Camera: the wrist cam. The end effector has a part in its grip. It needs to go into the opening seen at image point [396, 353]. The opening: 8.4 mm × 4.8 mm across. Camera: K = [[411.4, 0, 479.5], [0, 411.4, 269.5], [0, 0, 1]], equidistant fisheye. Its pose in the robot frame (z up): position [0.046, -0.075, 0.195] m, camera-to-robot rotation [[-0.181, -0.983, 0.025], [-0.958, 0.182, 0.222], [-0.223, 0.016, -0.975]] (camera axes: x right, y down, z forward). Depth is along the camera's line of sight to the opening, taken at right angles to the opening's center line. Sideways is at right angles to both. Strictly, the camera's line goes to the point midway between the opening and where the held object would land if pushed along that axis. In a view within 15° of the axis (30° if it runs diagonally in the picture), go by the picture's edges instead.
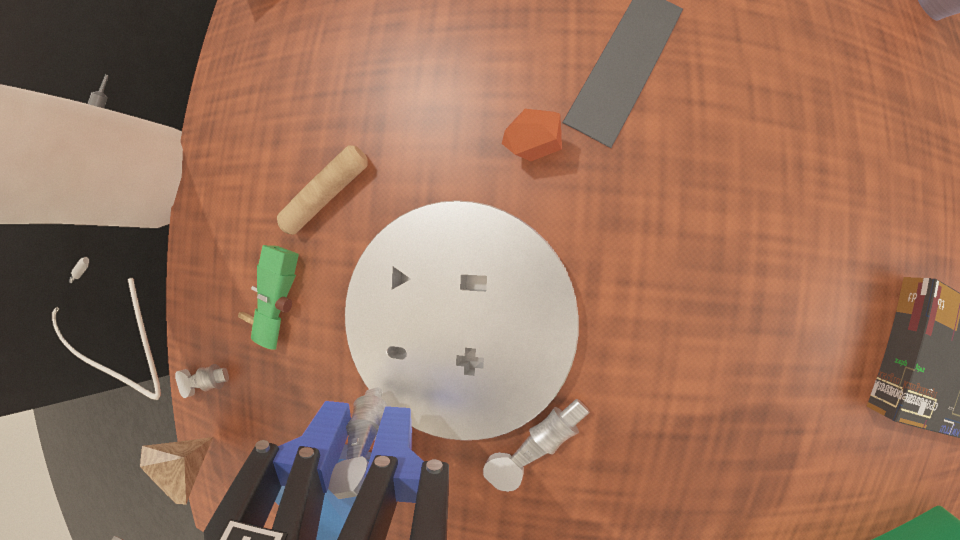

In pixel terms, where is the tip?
[374, 391]

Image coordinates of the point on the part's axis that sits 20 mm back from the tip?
[363, 428]

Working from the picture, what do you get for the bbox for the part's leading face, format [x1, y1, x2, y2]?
[365, 387, 383, 396]

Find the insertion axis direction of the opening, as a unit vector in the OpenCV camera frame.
[0.22, -0.02, 0.97]

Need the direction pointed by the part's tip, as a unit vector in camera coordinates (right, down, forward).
[-0.02, -0.41, 0.91]

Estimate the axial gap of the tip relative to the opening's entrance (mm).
5.5

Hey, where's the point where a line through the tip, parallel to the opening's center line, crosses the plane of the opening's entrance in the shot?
[380, 388]

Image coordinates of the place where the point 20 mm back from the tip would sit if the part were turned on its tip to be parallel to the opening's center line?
[348, 407]

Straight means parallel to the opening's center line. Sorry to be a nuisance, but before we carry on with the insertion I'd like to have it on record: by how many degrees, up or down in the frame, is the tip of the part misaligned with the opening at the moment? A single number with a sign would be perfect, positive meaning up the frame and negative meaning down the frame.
+26.7°

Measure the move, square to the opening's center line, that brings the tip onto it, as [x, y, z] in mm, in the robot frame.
[13.5, -10.4, 0.0]

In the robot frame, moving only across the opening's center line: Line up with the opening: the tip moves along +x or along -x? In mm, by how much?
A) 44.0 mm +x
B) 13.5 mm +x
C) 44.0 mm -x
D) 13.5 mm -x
B

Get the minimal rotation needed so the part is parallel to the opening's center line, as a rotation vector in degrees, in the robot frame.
[-8, 25, 0]

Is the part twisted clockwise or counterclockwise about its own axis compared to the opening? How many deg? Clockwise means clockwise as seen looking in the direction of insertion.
23.2 degrees counterclockwise

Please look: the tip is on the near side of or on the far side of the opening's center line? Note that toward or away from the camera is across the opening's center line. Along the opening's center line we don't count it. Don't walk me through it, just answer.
Far side

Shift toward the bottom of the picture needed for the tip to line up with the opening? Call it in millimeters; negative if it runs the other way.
-9.0

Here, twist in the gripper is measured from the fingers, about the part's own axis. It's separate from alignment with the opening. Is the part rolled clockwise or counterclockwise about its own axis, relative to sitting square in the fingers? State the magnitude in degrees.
25.6 degrees counterclockwise

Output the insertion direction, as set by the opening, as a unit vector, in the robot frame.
[0.00, 0.00, -1.00]
